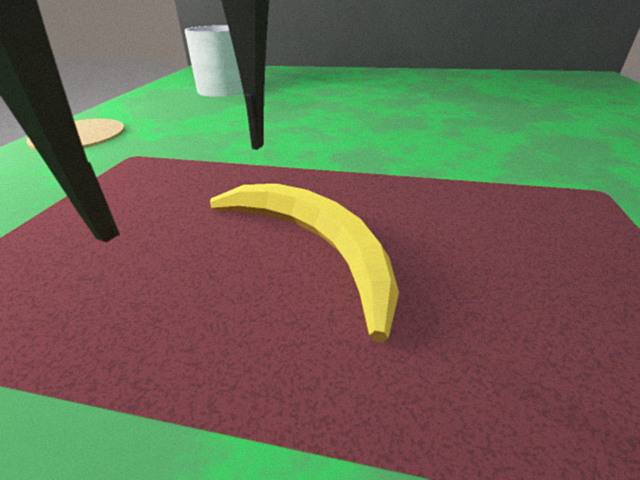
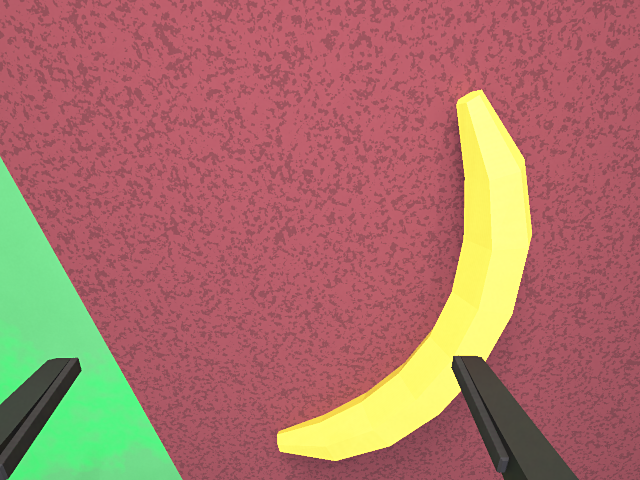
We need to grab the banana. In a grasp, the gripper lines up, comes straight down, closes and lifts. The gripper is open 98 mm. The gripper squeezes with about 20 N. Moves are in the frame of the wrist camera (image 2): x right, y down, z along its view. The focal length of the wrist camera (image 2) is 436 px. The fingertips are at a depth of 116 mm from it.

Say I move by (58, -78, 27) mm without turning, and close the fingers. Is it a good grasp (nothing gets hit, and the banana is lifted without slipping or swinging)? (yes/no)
no
